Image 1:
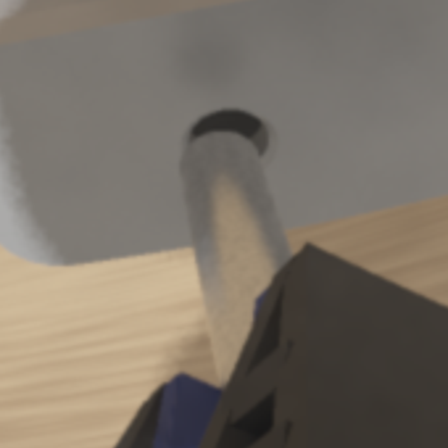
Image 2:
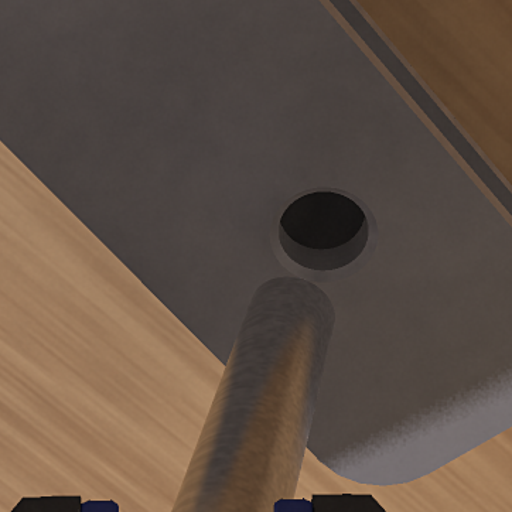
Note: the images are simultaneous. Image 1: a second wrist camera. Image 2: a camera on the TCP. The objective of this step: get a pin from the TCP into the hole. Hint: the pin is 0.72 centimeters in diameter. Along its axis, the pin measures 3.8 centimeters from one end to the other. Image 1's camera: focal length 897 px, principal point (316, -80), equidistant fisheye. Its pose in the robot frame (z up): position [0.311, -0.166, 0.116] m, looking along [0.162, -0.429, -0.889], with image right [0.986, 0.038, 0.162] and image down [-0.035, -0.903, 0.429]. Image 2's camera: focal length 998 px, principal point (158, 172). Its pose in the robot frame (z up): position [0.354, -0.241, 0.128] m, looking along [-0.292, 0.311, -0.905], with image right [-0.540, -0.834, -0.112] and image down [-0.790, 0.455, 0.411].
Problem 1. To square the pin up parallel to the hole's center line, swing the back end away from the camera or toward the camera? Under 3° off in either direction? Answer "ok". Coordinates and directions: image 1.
Away

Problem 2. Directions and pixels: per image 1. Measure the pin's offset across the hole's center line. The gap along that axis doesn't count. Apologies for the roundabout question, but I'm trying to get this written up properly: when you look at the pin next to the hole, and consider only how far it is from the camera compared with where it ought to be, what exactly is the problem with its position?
It's too close to the camera

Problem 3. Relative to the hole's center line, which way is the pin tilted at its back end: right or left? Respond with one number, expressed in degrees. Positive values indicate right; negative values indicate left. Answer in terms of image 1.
4

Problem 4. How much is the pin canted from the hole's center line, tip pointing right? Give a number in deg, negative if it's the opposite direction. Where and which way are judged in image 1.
-4

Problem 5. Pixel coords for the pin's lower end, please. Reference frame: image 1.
(219, 166)

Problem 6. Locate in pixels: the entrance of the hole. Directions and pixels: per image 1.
(229, 146)

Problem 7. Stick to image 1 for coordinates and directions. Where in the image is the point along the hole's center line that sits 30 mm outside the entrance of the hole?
(266, 401)

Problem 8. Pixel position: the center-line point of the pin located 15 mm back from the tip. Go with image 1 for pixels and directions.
(246, 269)

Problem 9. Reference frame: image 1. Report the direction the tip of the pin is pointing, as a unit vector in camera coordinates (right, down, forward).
[-0.22, -0.27, 0.94]

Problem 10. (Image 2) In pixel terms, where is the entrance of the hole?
(323, 235)

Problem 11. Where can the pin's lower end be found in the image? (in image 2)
(291, 313)

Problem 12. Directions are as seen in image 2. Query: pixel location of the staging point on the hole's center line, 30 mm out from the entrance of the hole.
(341, 462)

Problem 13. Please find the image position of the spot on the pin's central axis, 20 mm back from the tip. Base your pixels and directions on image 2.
(241, 479)

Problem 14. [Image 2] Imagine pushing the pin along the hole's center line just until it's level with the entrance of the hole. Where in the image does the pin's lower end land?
(291, 267)

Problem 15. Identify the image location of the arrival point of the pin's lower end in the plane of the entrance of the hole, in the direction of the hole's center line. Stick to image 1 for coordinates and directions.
(213, 113)

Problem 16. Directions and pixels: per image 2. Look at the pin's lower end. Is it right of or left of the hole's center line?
Left

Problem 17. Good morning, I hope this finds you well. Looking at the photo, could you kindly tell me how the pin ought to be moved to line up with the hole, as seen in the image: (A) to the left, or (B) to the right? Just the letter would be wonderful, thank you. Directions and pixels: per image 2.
B
